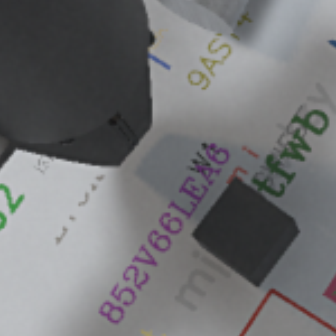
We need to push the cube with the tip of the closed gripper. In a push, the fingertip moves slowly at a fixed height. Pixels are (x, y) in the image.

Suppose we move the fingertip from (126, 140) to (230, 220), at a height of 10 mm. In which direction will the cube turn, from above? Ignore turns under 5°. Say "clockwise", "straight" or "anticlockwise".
straight

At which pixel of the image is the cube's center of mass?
(246, 233)

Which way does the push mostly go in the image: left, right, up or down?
right
